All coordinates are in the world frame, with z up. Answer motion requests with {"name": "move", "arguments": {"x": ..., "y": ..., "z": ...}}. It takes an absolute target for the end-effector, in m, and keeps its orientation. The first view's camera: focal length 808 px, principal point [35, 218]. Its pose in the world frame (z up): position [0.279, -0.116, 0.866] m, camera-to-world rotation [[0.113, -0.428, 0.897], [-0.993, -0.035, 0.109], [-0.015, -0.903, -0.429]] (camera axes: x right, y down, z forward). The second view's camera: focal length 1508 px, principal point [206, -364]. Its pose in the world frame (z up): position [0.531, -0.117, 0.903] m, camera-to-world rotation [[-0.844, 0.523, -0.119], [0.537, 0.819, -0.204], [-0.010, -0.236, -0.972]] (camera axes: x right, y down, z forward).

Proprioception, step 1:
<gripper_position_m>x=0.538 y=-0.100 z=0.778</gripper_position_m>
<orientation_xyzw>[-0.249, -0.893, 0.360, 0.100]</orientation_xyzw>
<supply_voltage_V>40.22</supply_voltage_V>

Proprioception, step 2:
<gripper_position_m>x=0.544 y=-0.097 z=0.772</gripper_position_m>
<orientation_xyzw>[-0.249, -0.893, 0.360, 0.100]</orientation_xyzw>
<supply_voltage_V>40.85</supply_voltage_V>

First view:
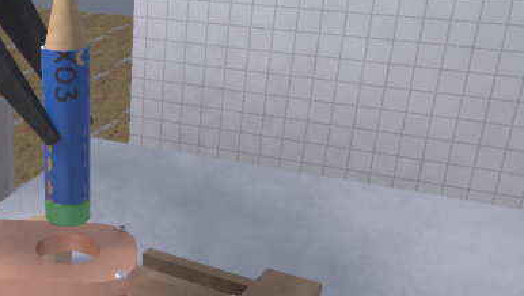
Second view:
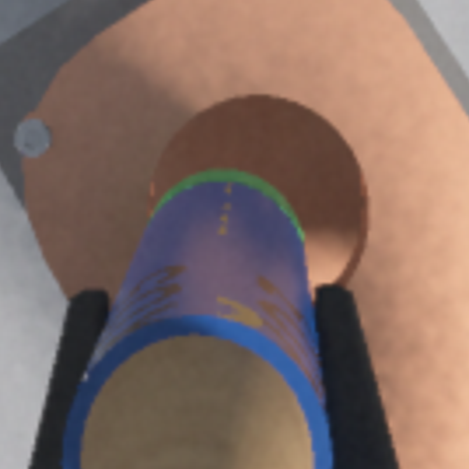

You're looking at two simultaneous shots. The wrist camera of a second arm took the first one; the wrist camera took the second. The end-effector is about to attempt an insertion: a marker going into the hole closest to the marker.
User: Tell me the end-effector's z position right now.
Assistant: 0.772

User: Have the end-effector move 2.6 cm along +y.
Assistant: {"name": "move", "arguments": {"x": 0.544, "y": -0.071, "z": 0.772}}
